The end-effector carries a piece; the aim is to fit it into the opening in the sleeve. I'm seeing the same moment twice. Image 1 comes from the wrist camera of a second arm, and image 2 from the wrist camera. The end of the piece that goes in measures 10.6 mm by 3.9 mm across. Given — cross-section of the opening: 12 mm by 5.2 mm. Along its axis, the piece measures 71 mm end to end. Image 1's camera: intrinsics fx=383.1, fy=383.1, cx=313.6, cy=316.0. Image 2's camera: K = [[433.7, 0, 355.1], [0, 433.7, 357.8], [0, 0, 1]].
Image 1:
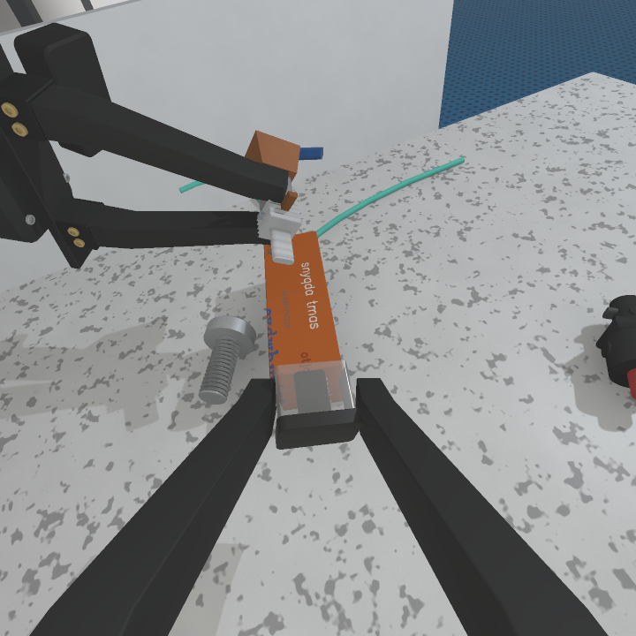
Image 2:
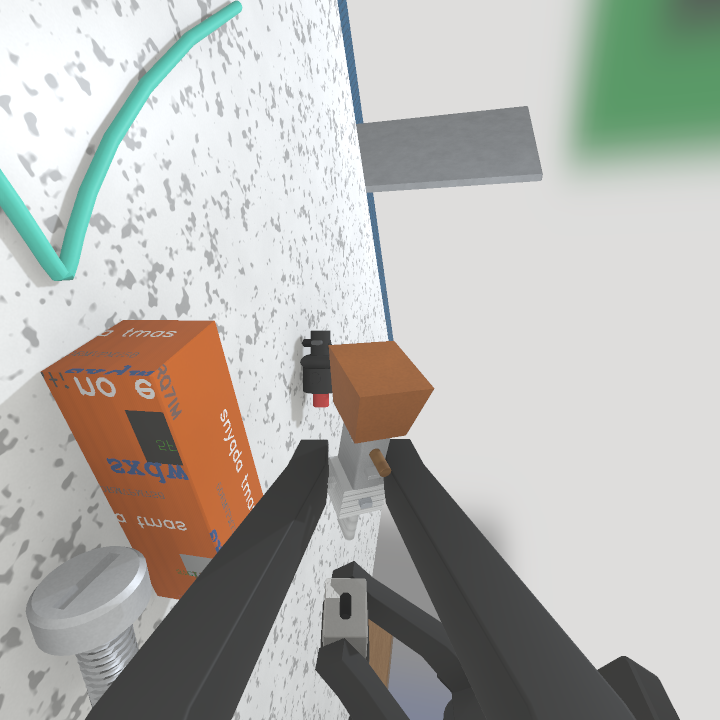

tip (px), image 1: (283, 261)
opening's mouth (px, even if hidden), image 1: (309, 373)
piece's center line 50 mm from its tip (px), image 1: (274, 181)
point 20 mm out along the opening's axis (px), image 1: (302, 329)
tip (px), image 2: (345, 528)
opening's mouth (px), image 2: (345, 605)
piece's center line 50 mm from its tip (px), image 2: (367, 422)
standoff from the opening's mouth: 57.5 mm
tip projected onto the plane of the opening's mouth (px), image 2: (344, 614)
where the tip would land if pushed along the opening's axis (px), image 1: (298, 375)
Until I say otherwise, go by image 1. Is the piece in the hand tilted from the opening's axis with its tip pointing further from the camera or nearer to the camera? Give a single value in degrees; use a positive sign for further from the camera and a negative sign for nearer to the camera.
7
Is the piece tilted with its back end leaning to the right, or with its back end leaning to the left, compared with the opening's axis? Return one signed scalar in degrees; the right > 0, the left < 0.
1
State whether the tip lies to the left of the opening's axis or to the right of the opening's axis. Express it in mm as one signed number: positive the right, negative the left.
-3.9
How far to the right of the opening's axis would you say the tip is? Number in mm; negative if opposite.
-3.9
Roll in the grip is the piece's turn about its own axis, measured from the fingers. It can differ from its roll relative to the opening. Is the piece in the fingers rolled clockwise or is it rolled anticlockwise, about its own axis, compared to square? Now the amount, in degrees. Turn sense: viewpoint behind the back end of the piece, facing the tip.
anticlockwise, 21°
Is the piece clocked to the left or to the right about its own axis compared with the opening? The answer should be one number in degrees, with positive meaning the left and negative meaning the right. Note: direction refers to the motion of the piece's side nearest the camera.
-21
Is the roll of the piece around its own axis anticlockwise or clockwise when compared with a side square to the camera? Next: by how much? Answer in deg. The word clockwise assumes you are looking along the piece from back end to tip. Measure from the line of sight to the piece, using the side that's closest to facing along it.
anticlockwise, 28°
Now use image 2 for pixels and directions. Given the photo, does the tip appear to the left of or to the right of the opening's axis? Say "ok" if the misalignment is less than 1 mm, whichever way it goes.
ok
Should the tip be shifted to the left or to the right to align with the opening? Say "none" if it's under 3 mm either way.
none
